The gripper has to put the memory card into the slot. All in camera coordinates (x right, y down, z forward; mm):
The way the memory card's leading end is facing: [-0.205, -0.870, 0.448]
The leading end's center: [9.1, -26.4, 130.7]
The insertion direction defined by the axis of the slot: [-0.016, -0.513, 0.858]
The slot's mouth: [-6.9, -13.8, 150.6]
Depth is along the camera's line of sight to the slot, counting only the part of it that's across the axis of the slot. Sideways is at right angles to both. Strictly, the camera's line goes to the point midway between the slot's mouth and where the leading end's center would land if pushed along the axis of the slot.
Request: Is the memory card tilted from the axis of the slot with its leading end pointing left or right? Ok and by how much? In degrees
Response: left, 9°

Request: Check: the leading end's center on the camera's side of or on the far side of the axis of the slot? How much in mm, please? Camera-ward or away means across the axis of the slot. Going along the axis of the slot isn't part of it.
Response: camera's side, 20 mm

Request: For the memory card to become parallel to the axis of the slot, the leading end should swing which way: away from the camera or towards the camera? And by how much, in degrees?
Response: away, 32°

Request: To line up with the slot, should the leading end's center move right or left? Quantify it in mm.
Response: left, 17 mm
